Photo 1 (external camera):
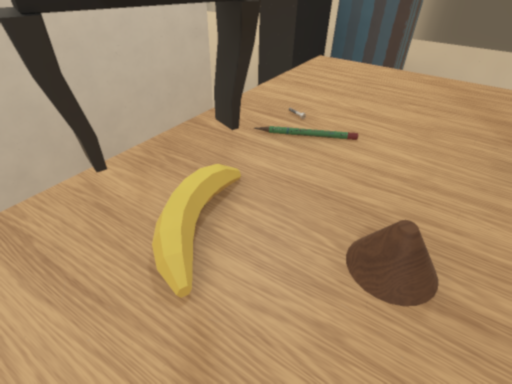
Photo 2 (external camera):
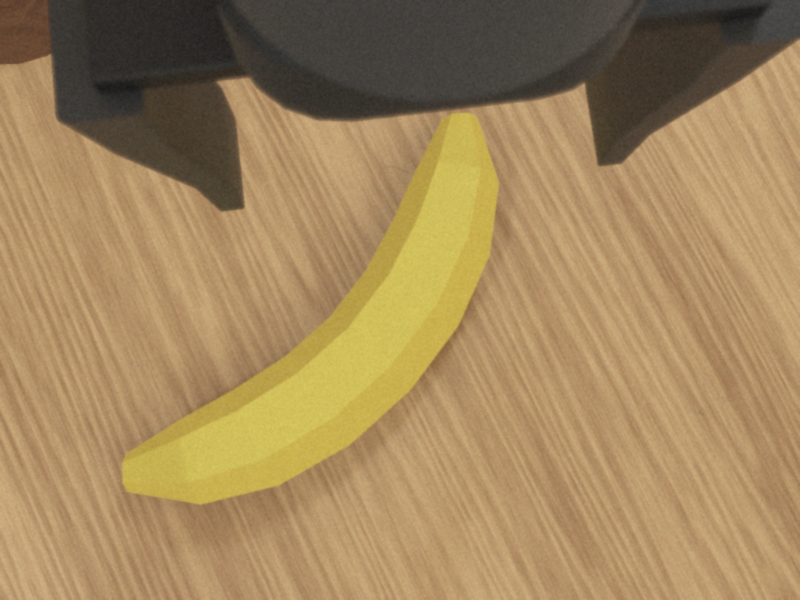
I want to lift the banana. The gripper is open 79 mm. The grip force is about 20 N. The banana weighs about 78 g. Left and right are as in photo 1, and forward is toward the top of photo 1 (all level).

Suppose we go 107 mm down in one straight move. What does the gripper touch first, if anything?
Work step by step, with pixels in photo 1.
Path of the gripper's tip: [168, 140] to [188, 257]
Height above the table: 100 mm to -7 mm
After 101 mm, a finger hits the table at [235, 238].
Answer: The table
